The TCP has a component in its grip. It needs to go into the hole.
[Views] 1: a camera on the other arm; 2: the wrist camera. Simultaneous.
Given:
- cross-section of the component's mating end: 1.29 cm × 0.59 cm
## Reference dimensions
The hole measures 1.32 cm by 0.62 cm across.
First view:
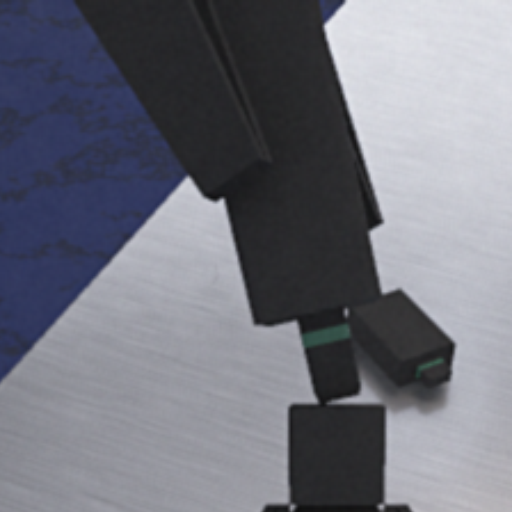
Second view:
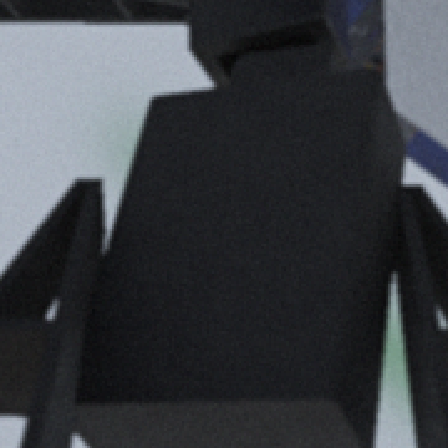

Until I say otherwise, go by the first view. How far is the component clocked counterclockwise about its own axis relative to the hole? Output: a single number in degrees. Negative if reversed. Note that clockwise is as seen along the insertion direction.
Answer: -1
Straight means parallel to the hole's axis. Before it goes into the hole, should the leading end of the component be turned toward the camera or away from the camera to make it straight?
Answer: toward
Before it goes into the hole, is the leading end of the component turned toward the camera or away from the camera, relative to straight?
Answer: away
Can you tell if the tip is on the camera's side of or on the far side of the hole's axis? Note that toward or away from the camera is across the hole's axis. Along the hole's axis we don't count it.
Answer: Far side
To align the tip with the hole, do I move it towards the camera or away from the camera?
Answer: Towards
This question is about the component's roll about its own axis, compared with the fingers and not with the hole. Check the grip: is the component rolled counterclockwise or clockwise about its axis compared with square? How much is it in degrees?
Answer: Counterclockwise, 19°
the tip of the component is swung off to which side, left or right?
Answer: right
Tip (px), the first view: (340, 397)
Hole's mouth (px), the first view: (337, 406)
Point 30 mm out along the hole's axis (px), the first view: (337, 160)
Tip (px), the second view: (290, 63)
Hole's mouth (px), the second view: (270, 58)
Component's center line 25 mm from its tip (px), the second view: (259, 216)
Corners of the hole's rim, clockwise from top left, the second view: (213, 56), (311, 32), (326, 60), (231, 81)
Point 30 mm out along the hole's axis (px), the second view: (274, 270)
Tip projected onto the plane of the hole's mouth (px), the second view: (289, 55)
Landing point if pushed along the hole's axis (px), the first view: (340, 406)
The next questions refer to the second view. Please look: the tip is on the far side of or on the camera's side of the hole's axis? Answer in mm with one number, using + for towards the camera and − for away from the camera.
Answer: +0.4
